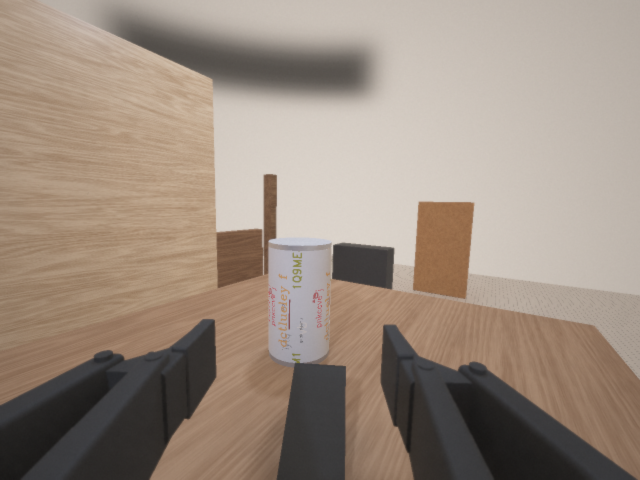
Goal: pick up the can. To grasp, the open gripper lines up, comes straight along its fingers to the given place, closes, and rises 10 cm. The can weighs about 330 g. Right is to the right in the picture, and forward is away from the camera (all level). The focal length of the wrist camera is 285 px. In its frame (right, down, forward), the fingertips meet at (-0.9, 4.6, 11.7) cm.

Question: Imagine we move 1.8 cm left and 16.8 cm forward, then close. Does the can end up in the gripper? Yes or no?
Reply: No

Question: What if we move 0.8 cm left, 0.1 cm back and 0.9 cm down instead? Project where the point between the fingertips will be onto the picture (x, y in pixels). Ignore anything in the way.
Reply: (278, 372)

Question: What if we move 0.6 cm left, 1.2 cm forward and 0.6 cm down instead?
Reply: (288, 350)

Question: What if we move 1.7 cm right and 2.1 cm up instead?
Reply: (341, 302)

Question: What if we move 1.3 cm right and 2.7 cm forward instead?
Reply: (327, 324)

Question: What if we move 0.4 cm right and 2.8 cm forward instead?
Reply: (309, 322)

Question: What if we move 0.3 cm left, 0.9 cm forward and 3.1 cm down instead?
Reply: (292, 404)

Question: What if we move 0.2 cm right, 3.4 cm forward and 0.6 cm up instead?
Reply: (307, 308)
